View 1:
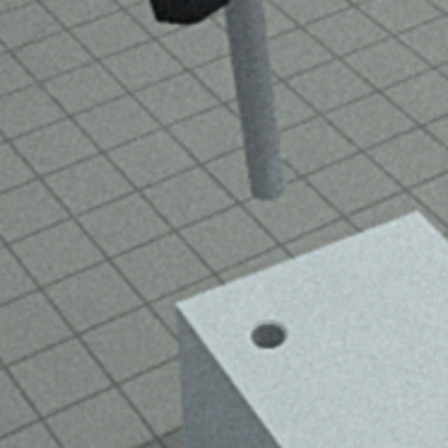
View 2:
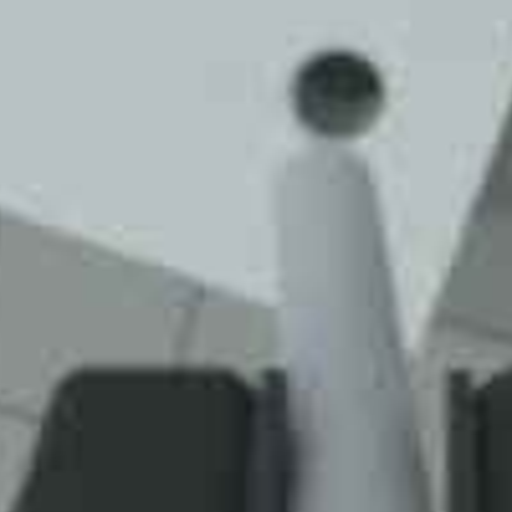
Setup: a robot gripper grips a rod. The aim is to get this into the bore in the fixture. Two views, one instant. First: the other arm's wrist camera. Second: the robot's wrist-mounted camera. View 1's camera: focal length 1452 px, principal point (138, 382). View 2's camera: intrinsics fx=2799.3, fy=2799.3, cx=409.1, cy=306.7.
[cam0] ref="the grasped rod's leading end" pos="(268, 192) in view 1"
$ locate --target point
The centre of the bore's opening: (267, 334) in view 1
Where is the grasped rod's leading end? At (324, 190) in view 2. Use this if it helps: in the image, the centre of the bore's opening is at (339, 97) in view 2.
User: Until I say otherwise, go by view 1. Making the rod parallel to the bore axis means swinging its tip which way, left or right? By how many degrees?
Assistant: Left, 6°

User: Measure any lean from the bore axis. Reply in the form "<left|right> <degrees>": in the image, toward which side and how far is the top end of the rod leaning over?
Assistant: left 6
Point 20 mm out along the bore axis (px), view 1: (268, 255)
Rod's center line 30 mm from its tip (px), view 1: (248, 44)
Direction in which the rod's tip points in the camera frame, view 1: [0.17, 0.69, 0.71]
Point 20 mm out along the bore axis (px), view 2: (331, 147)
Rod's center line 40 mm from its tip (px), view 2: (351, 435)
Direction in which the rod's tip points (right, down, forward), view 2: [-0.06, -0.32, 0.94]
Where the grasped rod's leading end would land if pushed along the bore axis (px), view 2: (339, 96)
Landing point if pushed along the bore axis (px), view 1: (268, 334)

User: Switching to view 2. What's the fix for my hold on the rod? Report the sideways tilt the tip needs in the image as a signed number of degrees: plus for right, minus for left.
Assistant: 4°
